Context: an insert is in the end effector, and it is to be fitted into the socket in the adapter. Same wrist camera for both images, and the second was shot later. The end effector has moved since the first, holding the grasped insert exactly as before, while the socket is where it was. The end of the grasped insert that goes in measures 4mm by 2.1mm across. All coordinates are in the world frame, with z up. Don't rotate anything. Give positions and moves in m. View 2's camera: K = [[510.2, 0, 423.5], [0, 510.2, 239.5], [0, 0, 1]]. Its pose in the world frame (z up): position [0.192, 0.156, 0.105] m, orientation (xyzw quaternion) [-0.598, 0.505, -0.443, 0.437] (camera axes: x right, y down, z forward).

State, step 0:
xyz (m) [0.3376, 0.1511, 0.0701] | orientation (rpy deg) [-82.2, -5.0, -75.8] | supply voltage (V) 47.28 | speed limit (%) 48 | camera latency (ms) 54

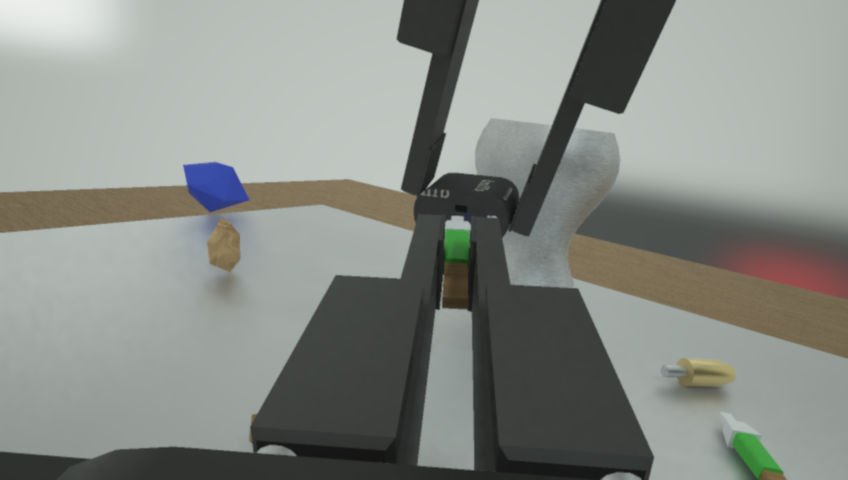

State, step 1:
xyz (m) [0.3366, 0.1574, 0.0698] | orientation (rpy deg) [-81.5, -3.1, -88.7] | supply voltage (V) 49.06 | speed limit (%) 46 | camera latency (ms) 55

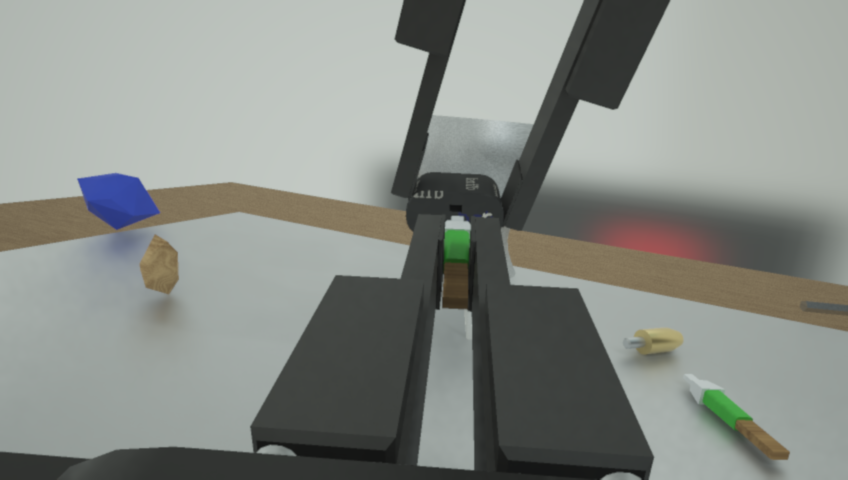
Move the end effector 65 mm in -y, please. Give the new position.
[0.3366, 0.0924, 0.0698]

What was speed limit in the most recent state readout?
46%

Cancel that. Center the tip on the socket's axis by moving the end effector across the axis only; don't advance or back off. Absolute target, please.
[0.3364, 0.1583, 0.0708]
